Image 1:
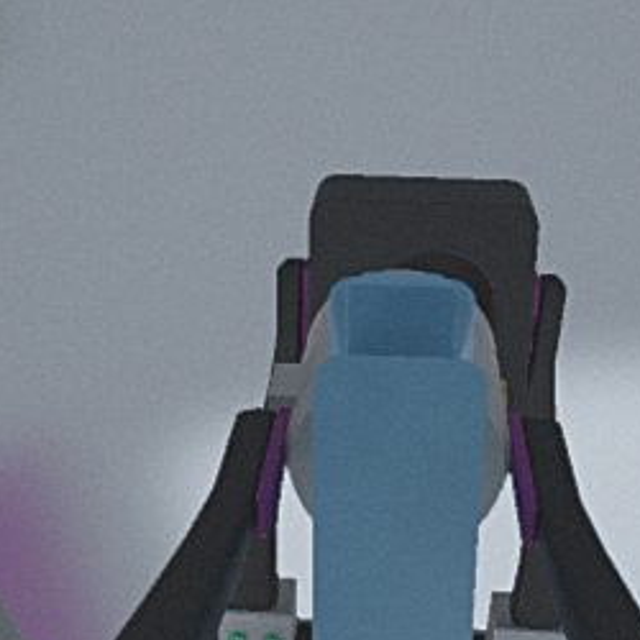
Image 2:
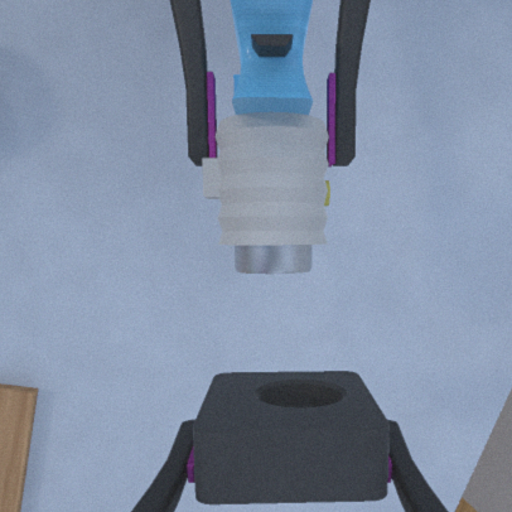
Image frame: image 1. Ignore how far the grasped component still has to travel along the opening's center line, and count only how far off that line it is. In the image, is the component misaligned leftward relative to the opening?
Yes
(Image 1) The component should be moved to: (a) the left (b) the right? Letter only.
b
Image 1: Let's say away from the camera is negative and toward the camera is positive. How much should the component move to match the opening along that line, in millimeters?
-8.3 mm
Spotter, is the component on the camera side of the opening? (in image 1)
Yes
